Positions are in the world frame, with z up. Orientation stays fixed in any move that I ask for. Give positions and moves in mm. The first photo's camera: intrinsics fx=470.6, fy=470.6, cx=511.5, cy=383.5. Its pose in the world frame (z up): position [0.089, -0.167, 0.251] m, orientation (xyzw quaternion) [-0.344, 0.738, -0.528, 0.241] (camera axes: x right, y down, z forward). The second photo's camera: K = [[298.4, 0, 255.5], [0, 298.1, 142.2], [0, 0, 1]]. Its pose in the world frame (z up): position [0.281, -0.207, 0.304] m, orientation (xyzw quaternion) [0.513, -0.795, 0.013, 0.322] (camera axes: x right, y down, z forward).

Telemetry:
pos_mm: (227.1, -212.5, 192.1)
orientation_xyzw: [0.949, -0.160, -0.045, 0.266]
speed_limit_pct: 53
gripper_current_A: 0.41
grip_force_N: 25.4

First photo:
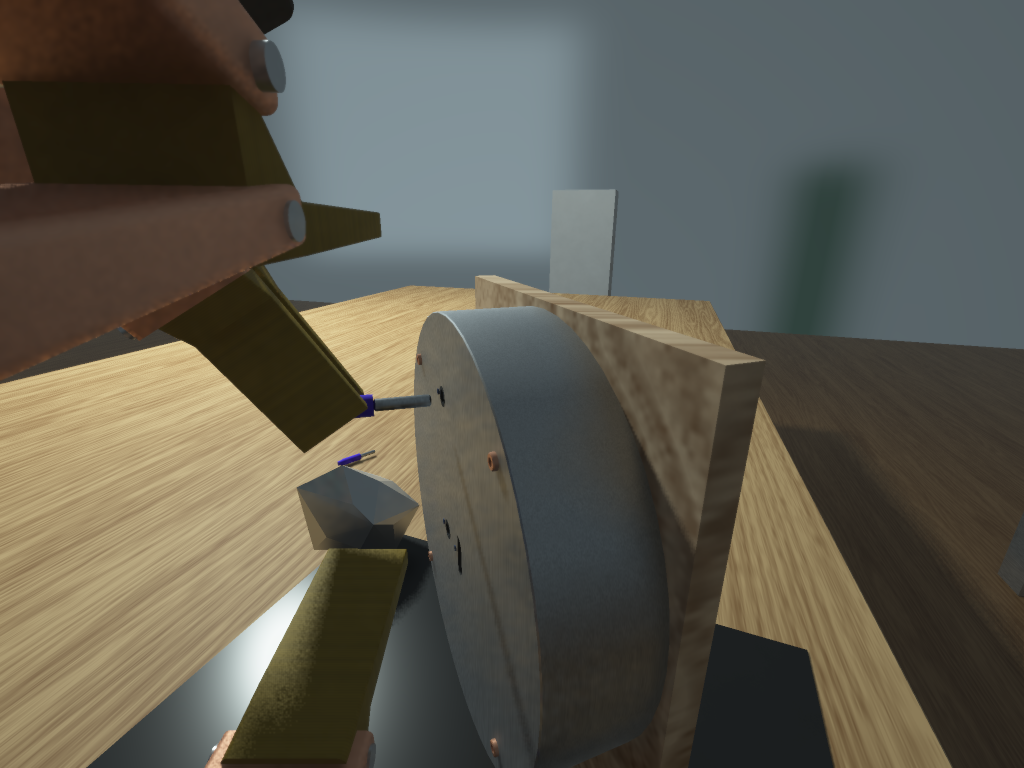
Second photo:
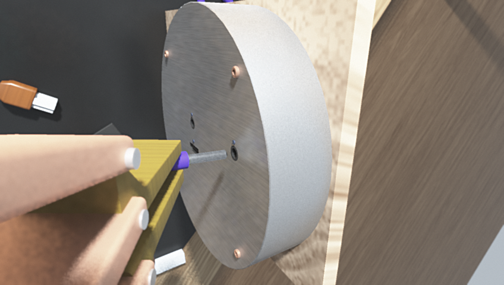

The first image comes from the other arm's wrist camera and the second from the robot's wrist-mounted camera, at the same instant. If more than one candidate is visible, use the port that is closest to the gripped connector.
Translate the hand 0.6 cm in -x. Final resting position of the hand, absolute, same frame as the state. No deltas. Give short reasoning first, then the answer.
Now at (227.1, -212.5, 192.1)
Move by (-6.0, 0.0, 0.0)
x: 227.1 - 6.0 = 221.1
y: -212.5 + 0.0 = -212.5
z: 192.1 + 0.0 = 192.1
So: (221.1, -212.5, 192.1)
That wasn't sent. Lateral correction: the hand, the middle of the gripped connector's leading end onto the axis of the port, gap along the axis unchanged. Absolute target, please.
(227.1, -212.5, 192.9)
